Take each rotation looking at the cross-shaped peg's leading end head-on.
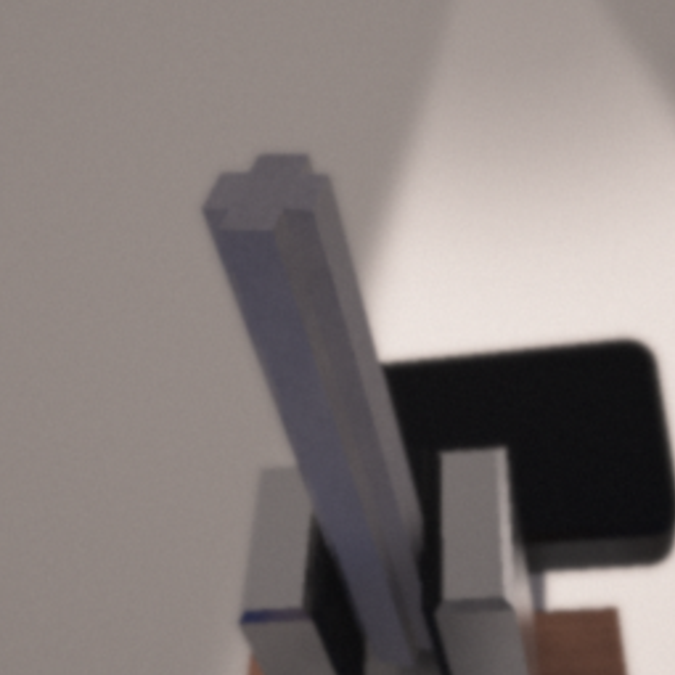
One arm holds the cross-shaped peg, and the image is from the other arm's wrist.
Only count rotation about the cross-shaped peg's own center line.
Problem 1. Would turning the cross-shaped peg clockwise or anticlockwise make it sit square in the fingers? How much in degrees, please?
12° anticlockwise
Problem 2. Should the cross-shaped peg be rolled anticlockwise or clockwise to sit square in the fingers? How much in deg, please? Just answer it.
12° anticlockwise
